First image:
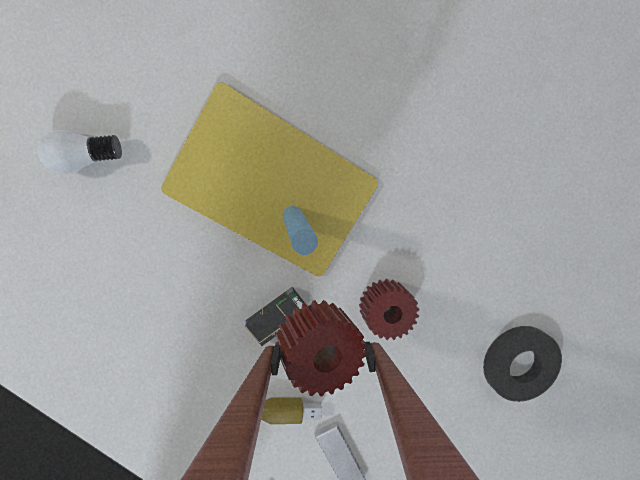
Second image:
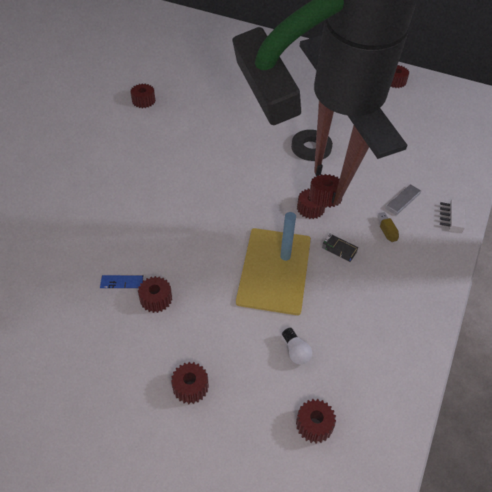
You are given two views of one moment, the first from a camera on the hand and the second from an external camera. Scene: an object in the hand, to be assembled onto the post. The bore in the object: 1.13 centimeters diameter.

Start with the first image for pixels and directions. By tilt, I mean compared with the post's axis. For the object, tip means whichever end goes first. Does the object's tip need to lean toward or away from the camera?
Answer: It needs to lean away from the camera.

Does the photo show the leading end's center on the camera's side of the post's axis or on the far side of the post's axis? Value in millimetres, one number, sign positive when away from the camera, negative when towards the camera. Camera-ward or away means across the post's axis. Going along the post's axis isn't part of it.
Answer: 36.5

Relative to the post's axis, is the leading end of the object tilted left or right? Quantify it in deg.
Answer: Left, 9°

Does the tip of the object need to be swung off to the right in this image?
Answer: Yes.
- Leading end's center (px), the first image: (313, 335)
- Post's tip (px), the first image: (304, 242)
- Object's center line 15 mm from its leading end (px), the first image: (325, 355)
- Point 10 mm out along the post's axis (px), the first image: (307, 248)
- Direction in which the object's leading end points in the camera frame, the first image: [-0.32, -0.29, 0.90]
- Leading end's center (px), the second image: (325, 198)
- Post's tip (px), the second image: (290, 216)
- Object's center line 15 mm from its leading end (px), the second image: (327, 185)
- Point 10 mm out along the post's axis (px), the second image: (291, 208)
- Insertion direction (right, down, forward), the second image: [-0.02, 0.63, 0.78]
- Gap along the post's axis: 8.9 mm
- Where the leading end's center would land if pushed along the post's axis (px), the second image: (324, 204)
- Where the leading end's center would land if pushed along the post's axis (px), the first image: (310, 326)

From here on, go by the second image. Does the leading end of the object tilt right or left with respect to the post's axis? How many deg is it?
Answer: Right, 2°

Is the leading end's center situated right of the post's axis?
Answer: Yes

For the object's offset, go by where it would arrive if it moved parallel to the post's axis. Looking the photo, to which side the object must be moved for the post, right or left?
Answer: Left

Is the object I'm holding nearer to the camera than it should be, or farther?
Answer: It's farther than it should be.
